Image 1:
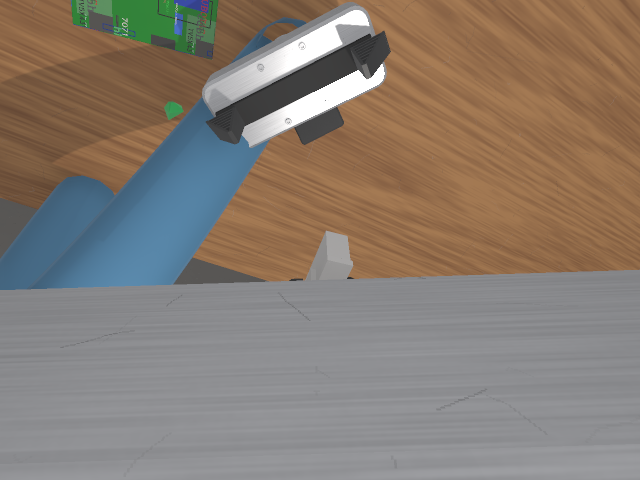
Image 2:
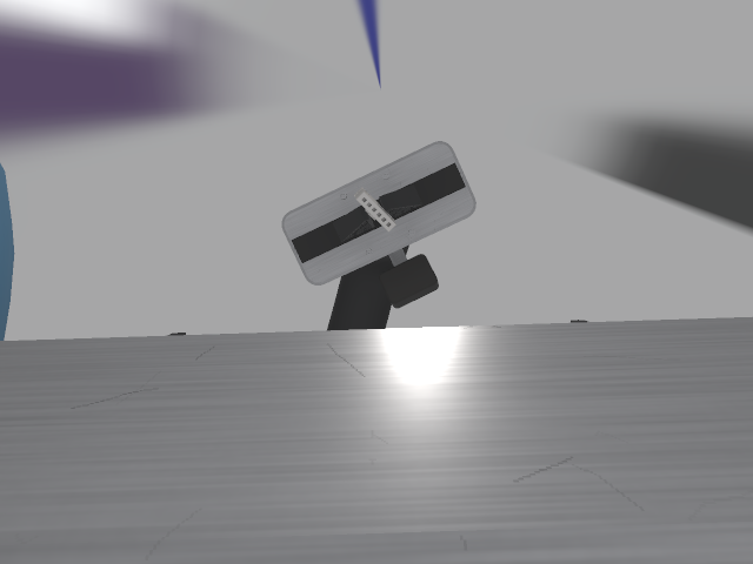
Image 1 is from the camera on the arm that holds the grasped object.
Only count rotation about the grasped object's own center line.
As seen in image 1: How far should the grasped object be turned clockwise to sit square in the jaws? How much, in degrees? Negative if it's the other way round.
-19.5
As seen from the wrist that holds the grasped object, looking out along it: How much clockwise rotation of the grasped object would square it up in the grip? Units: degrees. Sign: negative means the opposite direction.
-19.5
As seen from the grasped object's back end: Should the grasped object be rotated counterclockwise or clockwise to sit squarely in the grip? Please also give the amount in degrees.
19.5° counterclockwise
